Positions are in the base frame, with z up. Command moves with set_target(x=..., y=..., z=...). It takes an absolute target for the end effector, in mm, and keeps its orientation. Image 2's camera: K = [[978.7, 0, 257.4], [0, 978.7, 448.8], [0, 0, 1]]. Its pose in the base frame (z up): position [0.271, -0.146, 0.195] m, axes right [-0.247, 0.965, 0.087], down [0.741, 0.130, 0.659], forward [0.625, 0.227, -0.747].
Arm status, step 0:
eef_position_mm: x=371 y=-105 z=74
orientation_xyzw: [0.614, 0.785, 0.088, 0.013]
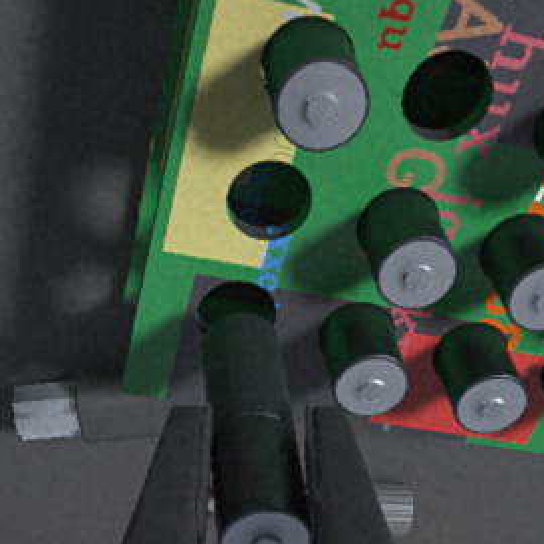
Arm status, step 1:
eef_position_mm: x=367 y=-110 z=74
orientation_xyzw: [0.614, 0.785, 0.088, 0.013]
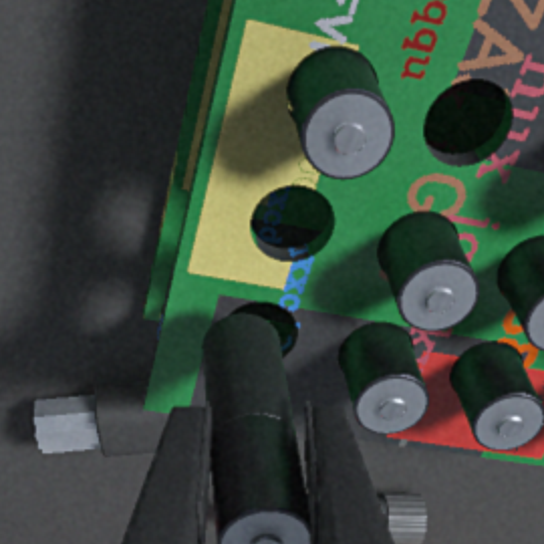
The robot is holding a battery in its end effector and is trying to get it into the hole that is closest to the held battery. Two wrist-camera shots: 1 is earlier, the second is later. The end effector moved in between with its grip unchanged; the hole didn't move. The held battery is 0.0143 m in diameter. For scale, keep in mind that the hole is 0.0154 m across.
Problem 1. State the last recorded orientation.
[0.614, 0.785, 0.088, 0.013]
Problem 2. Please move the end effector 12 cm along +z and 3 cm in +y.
set_target(x=367, y=-80, z=194)
